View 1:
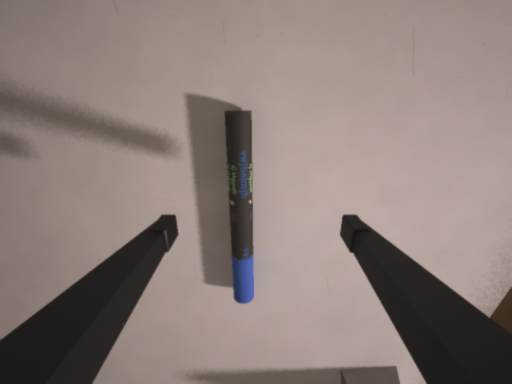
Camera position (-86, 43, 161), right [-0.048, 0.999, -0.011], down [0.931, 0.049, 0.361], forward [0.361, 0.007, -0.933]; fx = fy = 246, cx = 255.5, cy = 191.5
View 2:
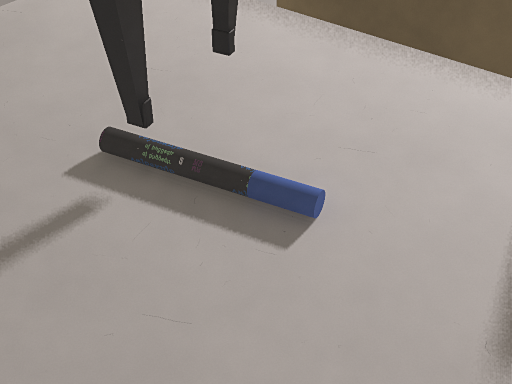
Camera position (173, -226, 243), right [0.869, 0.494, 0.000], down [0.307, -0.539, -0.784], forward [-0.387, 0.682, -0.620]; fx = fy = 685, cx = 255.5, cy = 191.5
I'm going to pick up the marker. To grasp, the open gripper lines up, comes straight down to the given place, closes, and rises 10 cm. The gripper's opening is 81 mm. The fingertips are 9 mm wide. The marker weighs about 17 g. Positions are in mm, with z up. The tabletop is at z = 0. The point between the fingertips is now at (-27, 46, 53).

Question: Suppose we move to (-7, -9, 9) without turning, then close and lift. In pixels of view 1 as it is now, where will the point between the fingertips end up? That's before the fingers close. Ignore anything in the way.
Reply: (177, 215)

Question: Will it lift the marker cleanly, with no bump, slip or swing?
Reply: No

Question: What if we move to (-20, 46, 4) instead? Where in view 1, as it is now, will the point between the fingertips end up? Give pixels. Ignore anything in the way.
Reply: (258, 200)

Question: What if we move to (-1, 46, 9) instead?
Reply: (256, 227)

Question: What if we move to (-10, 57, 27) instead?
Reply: (273, 230)

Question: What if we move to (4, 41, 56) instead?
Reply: (245, 279)

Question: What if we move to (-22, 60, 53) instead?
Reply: (285, 234)

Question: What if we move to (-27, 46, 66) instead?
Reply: (258, 239)
